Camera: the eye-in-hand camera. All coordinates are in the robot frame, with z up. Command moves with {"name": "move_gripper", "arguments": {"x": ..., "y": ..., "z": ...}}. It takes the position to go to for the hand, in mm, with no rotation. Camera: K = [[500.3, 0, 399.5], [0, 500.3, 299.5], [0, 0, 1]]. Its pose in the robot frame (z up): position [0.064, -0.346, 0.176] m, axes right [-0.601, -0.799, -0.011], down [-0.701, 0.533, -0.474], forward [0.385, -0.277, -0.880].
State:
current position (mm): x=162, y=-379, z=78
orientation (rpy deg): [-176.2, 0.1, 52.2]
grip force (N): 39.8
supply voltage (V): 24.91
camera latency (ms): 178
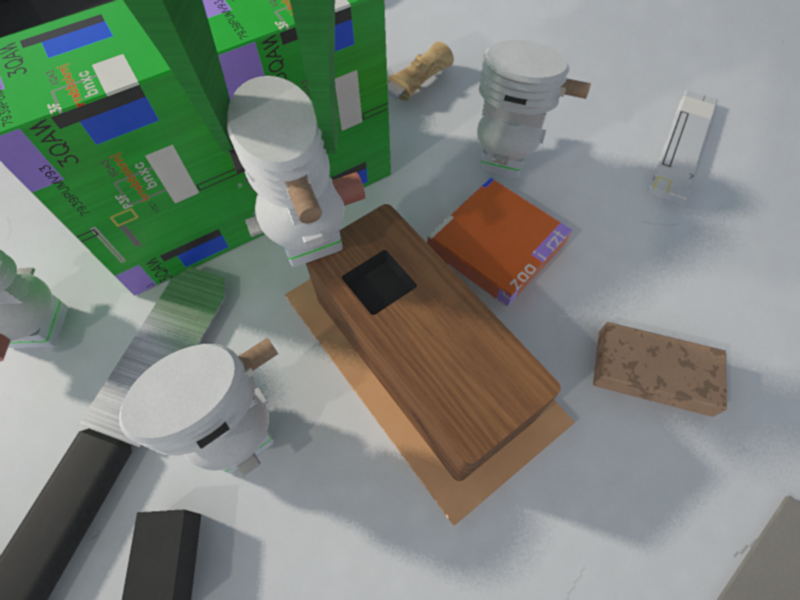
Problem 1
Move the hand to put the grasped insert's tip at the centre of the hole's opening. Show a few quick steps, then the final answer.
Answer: Now at x=162, y=-379, z=78
Move by x=-27, y=-9, z=-1
x: 162 - 27 = 135
y: -379 - 9 = -388
z: 78 - 1 = 77
=> {"name": "move_gripper", "arguments": {"x": 135, "y": -388, "z": 77}}

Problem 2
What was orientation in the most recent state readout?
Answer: [-176.2, 0.1, 52.2]
